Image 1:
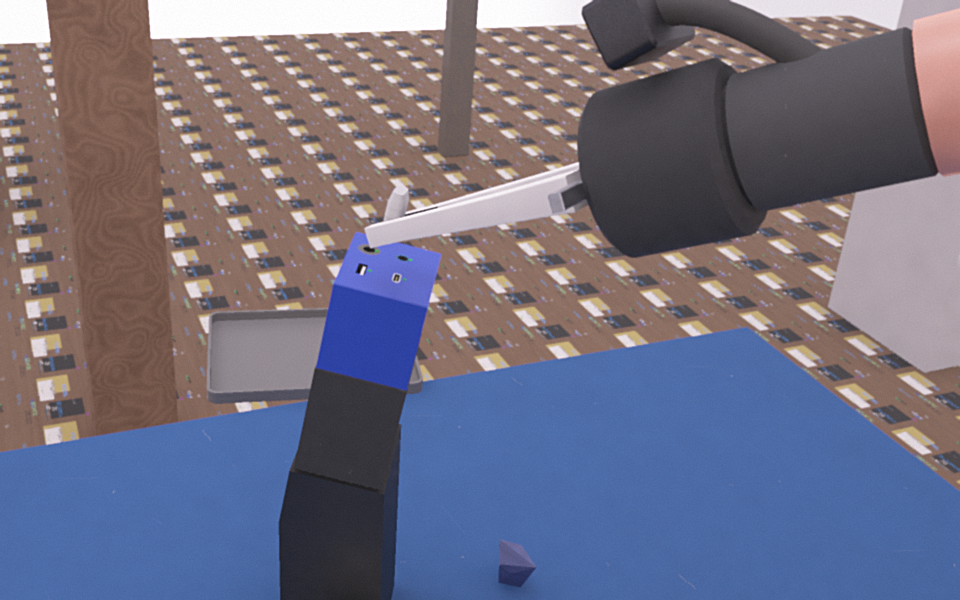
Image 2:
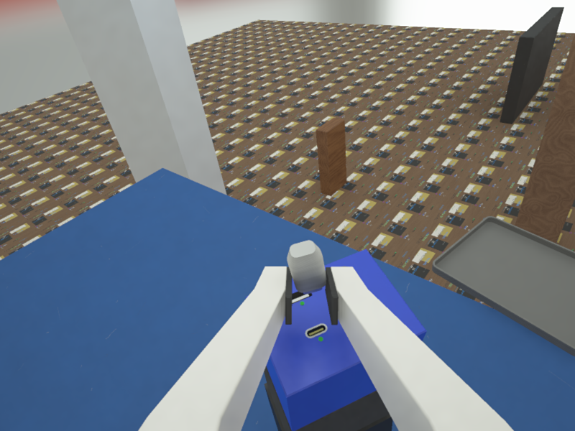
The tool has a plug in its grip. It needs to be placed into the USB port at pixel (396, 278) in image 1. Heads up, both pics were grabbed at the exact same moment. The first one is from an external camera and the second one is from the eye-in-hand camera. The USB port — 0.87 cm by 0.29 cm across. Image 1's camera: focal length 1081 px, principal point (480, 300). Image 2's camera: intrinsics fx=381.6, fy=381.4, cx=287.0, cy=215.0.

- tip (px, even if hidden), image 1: (389, 239)
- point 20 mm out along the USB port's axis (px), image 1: (404, 244)
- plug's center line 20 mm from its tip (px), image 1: (396, 207)
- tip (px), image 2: (312, 290)
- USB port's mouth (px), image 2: (316, 330)
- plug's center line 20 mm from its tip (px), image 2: (306, 264)
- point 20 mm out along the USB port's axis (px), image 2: (316, 307)
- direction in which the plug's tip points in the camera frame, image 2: [0.17, 0.63, 0.76]
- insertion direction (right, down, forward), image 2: [0.05, 0.68, 0.73]
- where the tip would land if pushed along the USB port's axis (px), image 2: (313, 312)
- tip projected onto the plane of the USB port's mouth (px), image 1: (381, 272)
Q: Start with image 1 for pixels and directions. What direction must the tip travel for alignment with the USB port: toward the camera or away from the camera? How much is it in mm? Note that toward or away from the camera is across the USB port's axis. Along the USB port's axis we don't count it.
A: 3 mm toward
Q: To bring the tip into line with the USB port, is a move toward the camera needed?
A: yes
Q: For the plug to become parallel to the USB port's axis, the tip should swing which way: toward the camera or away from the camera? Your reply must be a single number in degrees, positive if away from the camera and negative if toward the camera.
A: -7.4
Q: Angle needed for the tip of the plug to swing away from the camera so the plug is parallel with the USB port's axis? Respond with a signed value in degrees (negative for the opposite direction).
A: -7.4
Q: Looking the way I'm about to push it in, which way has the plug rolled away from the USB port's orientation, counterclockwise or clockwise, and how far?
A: Clockwise, 11.5°.
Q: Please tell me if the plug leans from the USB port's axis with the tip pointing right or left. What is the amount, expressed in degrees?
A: 0.0 degrees
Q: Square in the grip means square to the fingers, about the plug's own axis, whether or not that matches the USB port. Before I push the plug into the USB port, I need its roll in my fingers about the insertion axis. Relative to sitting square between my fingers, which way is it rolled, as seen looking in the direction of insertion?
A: Counterclockwise
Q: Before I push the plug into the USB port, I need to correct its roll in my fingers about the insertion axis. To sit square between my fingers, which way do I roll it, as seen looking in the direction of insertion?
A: Clockwise
